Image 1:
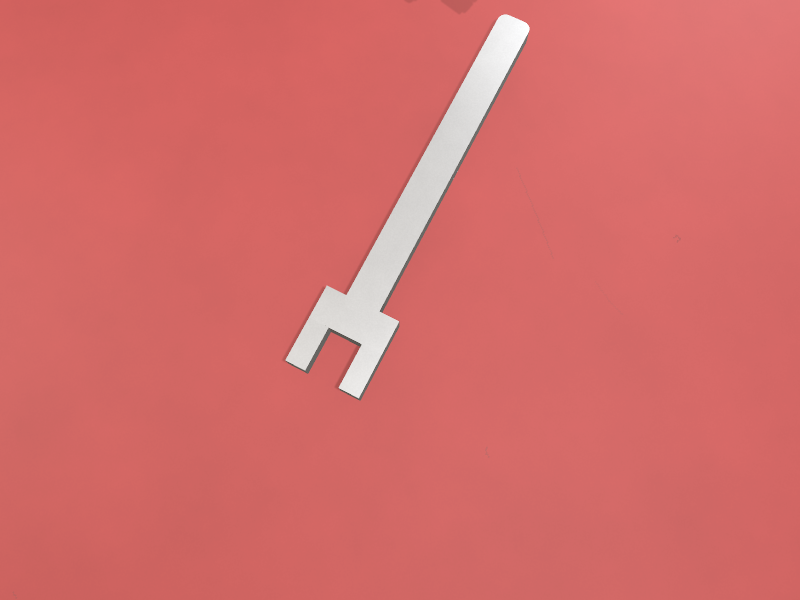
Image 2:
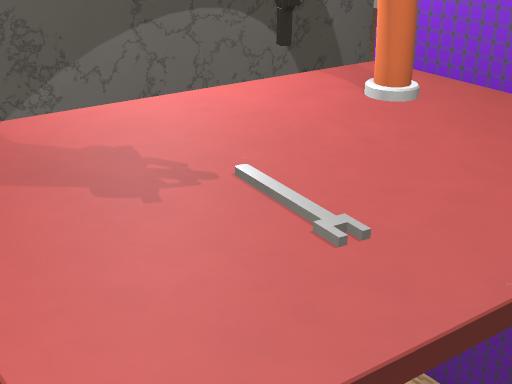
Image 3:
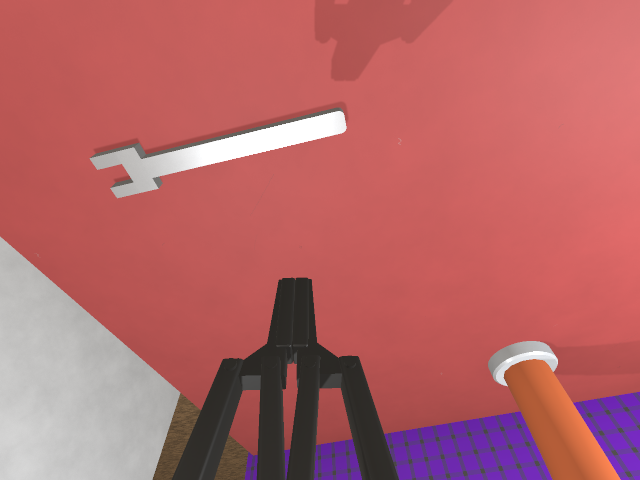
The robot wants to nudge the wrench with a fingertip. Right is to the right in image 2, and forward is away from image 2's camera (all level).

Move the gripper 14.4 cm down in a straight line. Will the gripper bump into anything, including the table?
No.
